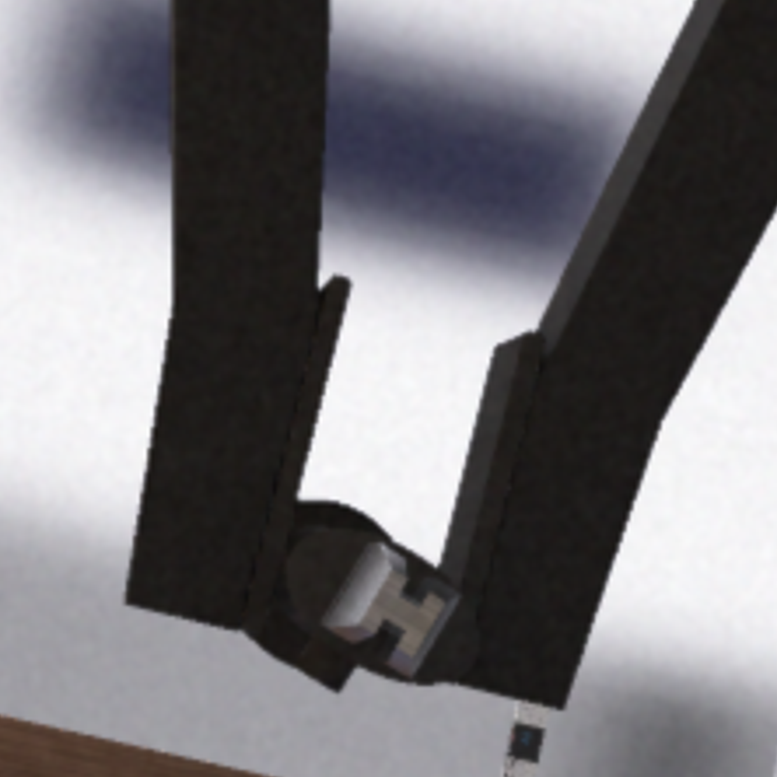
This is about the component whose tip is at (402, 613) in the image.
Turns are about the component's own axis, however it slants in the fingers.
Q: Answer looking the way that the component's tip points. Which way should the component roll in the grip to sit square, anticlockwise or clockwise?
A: clockwise
